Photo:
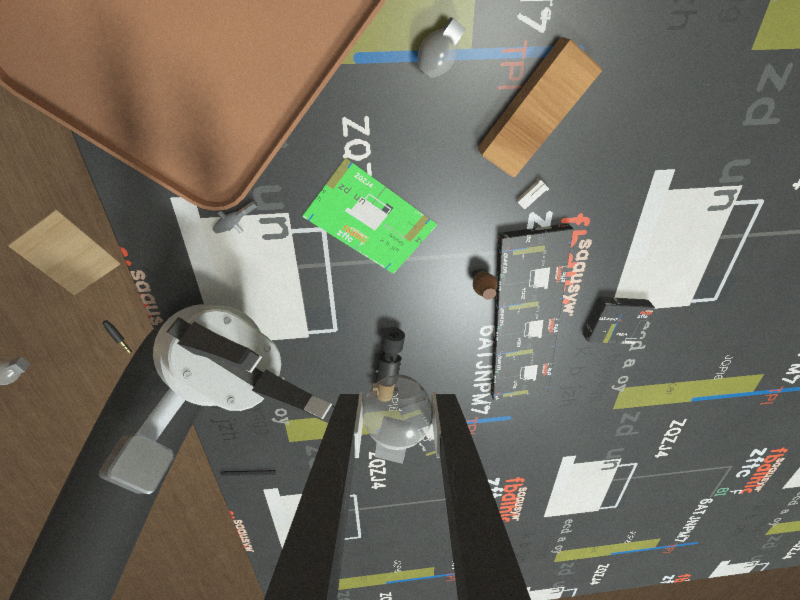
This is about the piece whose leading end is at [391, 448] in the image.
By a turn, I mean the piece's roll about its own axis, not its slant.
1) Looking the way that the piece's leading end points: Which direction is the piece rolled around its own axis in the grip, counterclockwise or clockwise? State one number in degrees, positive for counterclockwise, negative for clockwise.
-12.0
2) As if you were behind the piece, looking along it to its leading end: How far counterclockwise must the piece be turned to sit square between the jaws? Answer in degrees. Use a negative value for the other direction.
12.0
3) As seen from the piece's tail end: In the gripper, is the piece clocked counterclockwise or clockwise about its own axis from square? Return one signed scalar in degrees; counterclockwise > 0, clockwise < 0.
-12.0
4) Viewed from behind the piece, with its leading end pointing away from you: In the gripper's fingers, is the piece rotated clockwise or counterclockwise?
Clockwise
